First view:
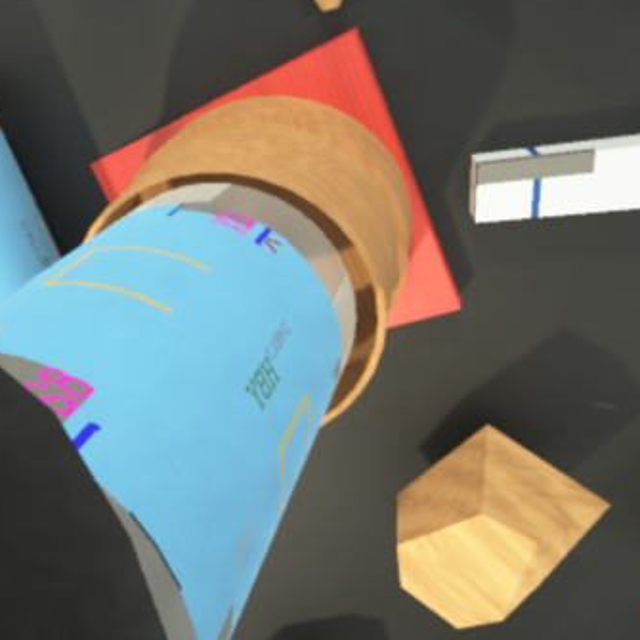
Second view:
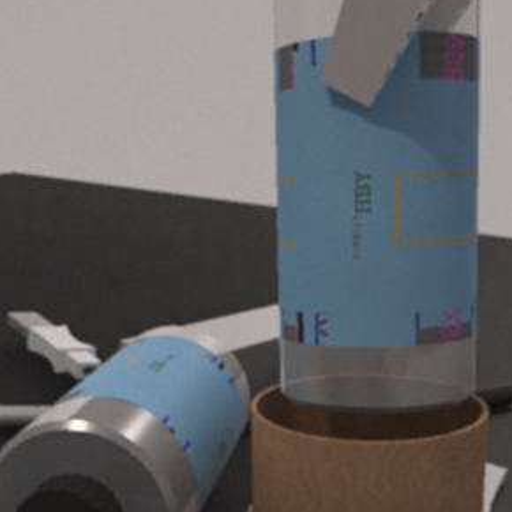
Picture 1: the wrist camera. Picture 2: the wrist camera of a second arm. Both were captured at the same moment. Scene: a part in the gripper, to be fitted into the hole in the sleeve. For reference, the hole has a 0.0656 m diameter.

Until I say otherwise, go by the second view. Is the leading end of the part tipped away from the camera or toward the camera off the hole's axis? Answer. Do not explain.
Toward
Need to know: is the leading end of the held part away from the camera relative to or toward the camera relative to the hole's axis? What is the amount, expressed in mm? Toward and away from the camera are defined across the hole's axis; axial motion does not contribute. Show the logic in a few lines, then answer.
The second view: leading end at [376, 394], hole at [367, 404]
The first view: leading end at [217, 309], hole at [214, 318]
Let g be the gap along the axis, d the offset away from the second view's camera, and s the offset to the right in the second view
s ≈ 2.4 mm
In the second view it looks 3.2 mm out along the axis: 0.96 g + 0.29 d = 3.2
In the first view it looks -0.4 mm across the axis (right is positive): -0.75 d + 0.66 s = -0.4
Solving: g = 2.5 mm, d = 2.6 mm
Answer: 2.6 mm away
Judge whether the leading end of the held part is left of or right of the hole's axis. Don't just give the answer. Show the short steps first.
Leading end at [376, 394], hole at [367, 404]
Gap along the axis ≈ 2.5 mm
Pushed straight in, it lands at [376, 402]
Its miss has a component of 8.3 px right
Scale that way ≈ 3.44 px/mm
Offset = 8.3 / 3.44 = 2.4 mm
Answer: Right
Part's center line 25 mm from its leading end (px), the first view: [177, 356]
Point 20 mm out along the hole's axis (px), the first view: [189, 361]
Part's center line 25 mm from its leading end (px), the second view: [376, 309]
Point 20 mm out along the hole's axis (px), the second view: [369, 338]
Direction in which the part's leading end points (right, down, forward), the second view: [0.03, 0.98, 0.19]
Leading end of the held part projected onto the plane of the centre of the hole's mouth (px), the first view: [219, 305]
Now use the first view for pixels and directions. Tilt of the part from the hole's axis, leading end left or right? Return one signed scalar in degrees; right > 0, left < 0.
5
